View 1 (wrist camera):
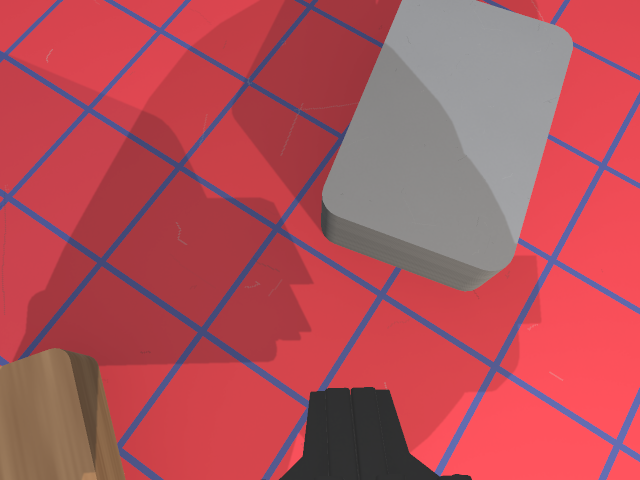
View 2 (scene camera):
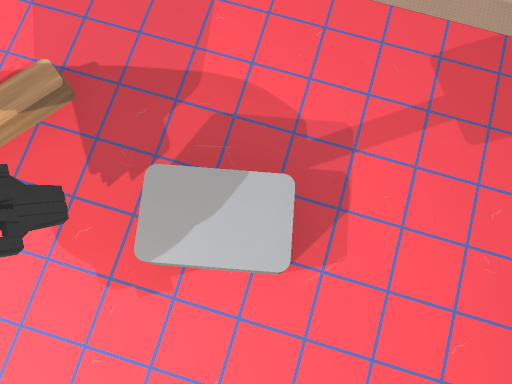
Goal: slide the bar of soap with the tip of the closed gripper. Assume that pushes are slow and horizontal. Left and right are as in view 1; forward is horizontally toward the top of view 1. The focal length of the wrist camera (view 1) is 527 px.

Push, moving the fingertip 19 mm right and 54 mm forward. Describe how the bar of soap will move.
It slides along with almost no turn.
